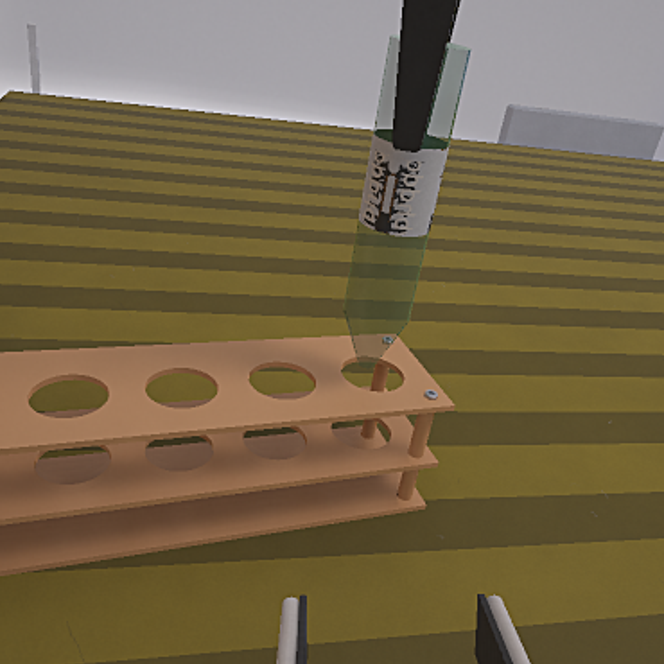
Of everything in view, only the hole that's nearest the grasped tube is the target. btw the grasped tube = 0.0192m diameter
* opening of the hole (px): (372, 373)
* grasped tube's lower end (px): (366, 364)
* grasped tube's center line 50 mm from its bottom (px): (398, 203)
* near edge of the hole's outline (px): (369, 390)
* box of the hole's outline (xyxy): [340, 356, 404, 391]
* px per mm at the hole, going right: 3.2
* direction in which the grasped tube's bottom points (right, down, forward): [-0.14, 0.86, 0.49]
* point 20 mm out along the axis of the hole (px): (384, 317)
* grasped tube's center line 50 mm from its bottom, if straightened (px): (398, 203)
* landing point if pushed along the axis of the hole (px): (362, 381)

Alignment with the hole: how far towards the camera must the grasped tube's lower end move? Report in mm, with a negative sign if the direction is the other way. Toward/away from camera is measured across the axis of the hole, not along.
-5.7
